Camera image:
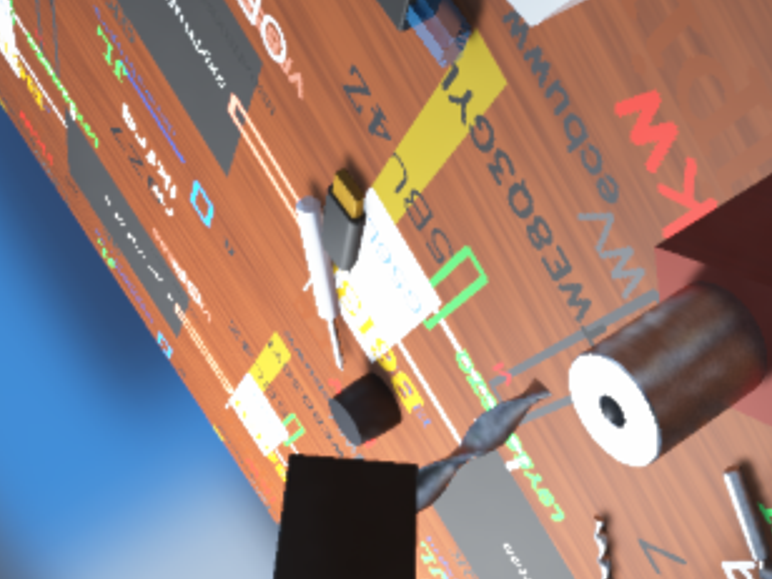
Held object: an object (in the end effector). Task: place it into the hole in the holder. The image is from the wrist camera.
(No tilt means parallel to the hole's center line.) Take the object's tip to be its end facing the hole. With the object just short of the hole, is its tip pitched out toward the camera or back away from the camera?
Out toward the camera
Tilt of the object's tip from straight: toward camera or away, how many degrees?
Toward, 20°
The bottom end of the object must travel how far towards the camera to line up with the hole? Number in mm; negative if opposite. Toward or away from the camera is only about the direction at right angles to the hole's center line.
-6.9
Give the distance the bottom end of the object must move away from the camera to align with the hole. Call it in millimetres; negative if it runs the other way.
6.9
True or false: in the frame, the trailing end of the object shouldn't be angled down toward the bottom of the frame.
True
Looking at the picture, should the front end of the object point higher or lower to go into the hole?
lower
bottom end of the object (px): (542, 386)
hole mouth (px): (612, 411)
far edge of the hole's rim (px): (604, 416)
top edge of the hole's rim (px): (602, 396)
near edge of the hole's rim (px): (620, 406)
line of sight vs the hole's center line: 60°
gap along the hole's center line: 11.1 mm
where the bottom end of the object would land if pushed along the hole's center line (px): (600, 348)
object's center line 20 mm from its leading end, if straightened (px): (431, 459)
